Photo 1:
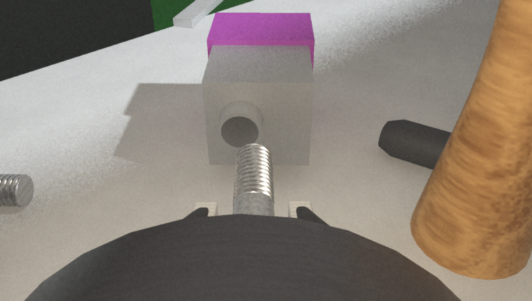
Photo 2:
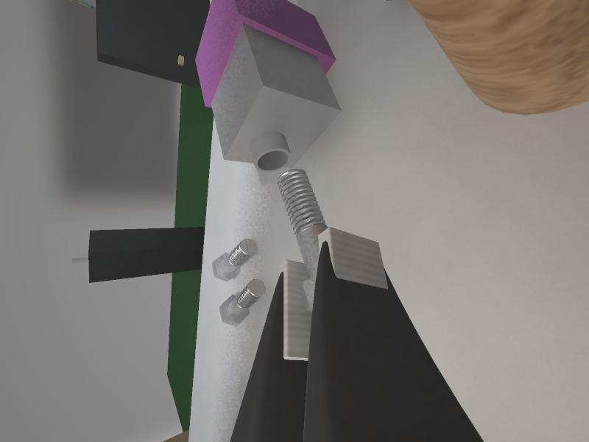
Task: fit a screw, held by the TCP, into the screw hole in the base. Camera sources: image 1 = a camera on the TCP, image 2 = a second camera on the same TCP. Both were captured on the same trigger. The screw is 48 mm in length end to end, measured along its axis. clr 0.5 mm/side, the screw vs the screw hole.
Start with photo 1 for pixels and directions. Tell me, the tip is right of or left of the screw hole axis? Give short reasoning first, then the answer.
Tip at (254, 157), screw hole at (239, 132)
Gap along the axis ≈ 11.5 mm
Pushed straight in, it lands at (255, 137)
Its miss has a component of 16.3 px right
Scale that way ≈ 2.92 px/mm
Offset = 16.3 / 2.92 = 5.6 mm
Answer: Right
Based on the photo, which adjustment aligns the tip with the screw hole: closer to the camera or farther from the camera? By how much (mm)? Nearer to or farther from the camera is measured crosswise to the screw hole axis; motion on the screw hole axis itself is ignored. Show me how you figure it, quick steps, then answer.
Photo 1: tip at (254, 157), screw hole at (239, 132)
Photo 2: tip at (291, 177), screw hole at (273, 161)
Let g be the gap along the axis, d the offset away from photo 1's camera, and s the offset to the right in photo 1
s ≈ 5.6 mm
In photo 1 it looks 7.4 mm out along the axis: 0.55 g + 0.83 d - 0.03 s = 7.4
In photo 2 it looks 7.8 mm out along the axis: 0.83 g + 0.39 d - 0.4 s = 7.8
Solving: g = 11.3 mm, d = 1.6 mm
Answer: 1.6 mm closer
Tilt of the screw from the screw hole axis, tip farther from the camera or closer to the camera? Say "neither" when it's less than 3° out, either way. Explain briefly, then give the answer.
If it were straight, the screw would be seen about 37° from end-on
It's seen about 37° from end-on
Its back end leans 37 - 37 = 0°
Answer: neither
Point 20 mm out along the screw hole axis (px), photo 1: (235, 168)
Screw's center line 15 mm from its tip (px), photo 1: (253, 187)
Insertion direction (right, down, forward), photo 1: [0.02, -0.58, 0.81]
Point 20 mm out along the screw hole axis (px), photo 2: (286, 204)
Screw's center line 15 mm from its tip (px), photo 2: (304, 211)
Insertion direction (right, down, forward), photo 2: [-0.28, -0.89, 0.36]
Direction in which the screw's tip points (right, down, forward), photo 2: [-0.30, -0.88, 0.37]
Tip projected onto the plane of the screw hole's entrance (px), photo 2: (283, 153)
